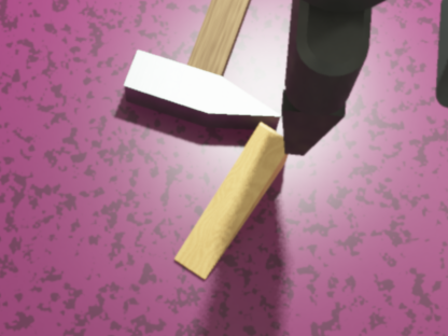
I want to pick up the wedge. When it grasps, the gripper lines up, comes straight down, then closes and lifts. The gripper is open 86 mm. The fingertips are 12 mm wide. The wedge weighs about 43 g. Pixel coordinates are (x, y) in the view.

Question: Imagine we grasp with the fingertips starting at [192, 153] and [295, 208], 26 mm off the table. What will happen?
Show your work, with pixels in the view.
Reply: Way in: clear.
The fingers overlap it by 6 mm from their tips.
Width at the pads: 27 mm
Once gripped, the pads press on it head-on.
Weight: about 43 g
Center of mass: [243, 187], 1 mm horizontally from the middle of where it's gripped
The pads can hold that.
Answer: It's held firmly, and lifts cleanly.
